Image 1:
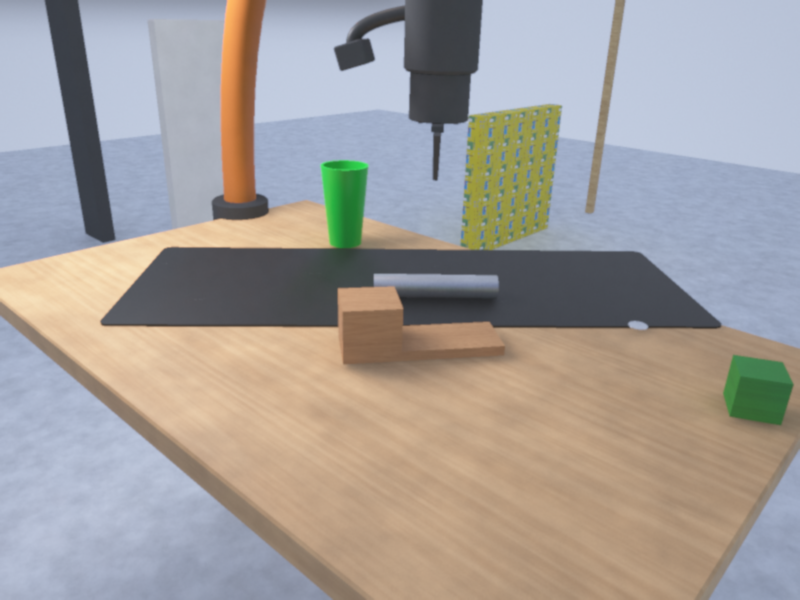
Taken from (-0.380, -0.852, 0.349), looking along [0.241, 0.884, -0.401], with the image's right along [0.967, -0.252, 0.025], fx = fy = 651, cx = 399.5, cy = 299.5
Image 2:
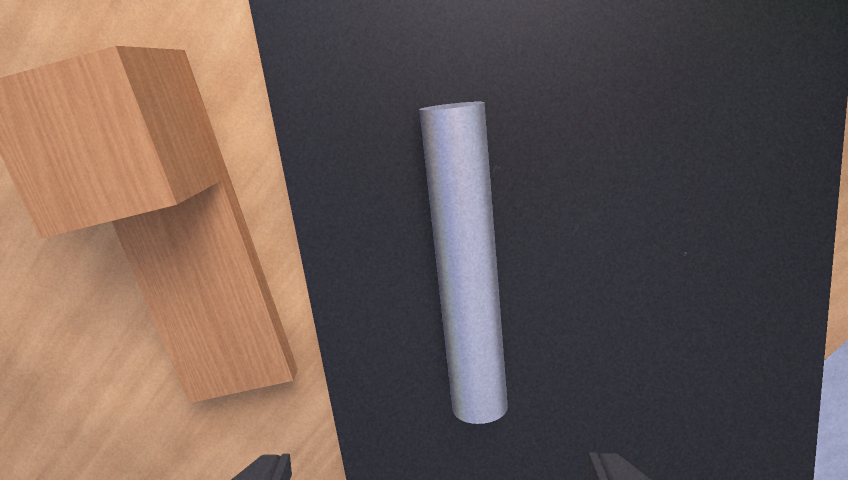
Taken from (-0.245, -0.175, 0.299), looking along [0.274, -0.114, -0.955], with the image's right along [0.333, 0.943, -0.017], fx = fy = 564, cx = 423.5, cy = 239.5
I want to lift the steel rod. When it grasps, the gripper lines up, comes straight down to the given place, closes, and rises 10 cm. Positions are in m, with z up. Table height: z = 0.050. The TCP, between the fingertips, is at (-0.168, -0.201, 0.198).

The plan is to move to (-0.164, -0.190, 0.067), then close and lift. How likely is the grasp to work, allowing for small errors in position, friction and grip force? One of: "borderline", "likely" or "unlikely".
borderline
